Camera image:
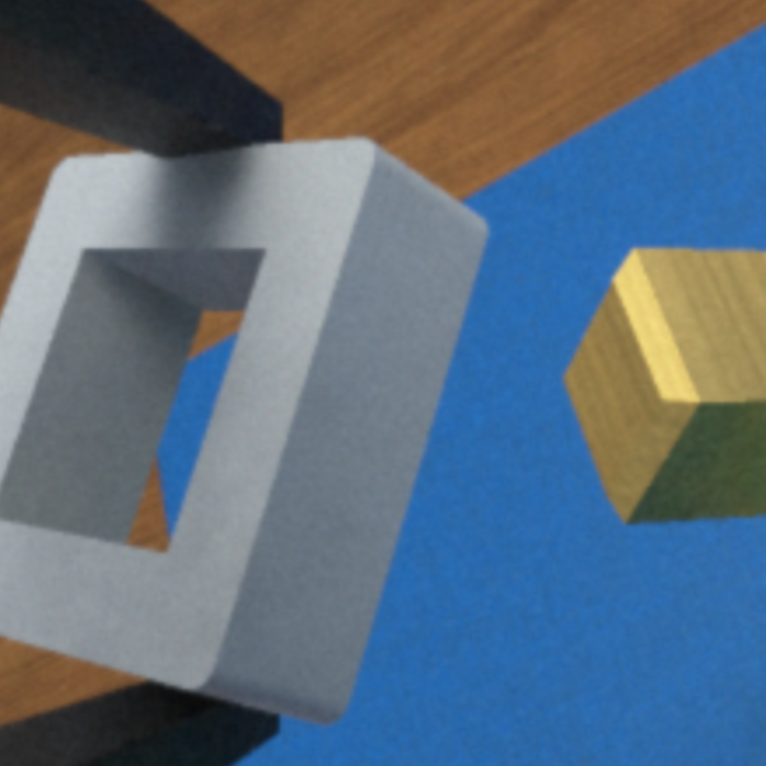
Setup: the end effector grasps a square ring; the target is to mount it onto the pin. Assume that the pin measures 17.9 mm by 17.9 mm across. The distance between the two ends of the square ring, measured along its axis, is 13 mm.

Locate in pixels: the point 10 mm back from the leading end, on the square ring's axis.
(148, 400)
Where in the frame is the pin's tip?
(609, 388)
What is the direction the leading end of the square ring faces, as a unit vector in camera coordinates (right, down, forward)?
[0.58, 0.31, 0.75]
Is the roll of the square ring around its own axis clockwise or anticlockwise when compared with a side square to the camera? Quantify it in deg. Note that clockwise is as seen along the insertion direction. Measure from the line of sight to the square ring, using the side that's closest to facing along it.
11° anticlockwise
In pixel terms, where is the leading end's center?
(248, 444)
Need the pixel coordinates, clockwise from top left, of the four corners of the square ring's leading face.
(174, 222), (496, 217), (343, 731), (32, 642)
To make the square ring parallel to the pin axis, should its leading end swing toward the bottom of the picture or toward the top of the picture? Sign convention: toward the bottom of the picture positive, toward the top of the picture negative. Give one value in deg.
-21
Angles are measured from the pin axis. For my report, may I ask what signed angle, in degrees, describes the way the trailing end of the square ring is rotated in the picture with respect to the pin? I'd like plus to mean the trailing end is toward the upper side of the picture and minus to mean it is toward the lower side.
+21°
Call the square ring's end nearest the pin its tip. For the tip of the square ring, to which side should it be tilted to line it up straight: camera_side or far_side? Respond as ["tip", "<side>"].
["tip", "camera_side"]
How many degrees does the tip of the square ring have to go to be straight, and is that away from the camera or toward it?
27°, toward the camera
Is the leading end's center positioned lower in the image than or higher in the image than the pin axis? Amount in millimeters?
4.0 mm lower
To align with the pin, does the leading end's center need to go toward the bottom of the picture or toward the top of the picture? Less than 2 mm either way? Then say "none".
Up
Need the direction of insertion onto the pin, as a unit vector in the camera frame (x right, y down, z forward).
[0.90, -0.04, 0.43]
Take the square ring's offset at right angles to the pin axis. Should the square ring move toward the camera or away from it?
away
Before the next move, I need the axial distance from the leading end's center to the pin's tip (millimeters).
34.3
